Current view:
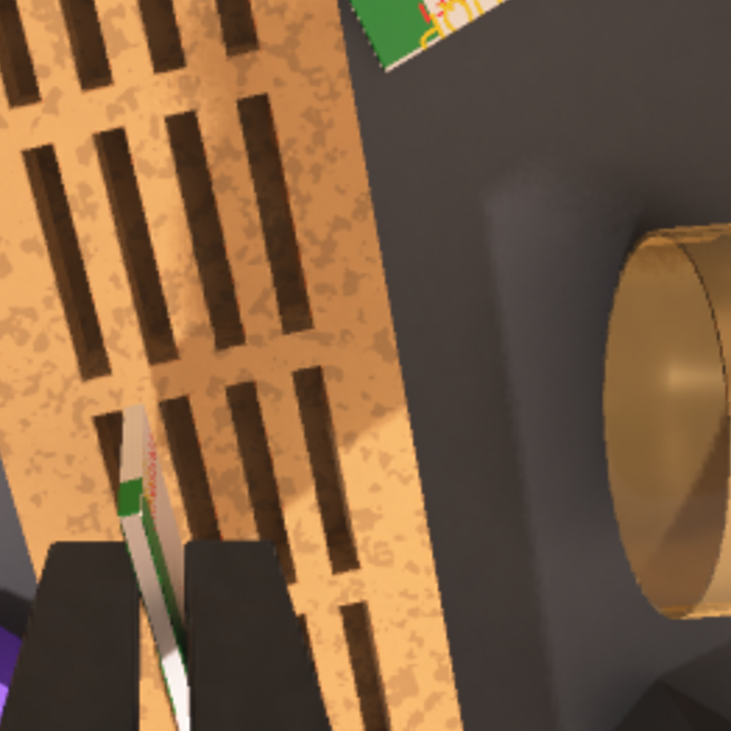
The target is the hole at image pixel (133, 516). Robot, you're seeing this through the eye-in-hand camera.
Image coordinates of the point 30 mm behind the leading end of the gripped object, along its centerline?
(164, 625)
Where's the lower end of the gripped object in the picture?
(162, 507)
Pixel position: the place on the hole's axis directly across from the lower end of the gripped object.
(132, 540)
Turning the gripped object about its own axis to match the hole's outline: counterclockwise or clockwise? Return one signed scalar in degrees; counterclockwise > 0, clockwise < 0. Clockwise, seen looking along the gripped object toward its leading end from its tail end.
-1
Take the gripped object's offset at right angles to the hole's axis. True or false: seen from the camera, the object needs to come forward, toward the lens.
False
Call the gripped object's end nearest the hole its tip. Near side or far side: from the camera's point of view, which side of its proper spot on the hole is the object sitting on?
Near side
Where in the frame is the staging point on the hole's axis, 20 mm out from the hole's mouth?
(131, 587)
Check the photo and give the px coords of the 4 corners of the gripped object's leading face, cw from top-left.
(124, 407), (143, 402), (197, 601), (179, 605)
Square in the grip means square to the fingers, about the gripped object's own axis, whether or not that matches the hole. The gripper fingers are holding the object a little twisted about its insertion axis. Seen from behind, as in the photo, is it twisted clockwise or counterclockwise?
Counterclockwise
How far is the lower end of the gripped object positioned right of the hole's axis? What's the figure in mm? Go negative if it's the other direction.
+3
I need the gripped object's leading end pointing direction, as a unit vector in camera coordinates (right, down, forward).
[-0.04, -0.40, 0.91]
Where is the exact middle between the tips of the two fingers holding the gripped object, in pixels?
(162, 588)
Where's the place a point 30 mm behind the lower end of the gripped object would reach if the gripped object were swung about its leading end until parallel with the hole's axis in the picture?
(164, 625)
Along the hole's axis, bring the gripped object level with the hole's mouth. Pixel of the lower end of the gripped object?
(161, 483)
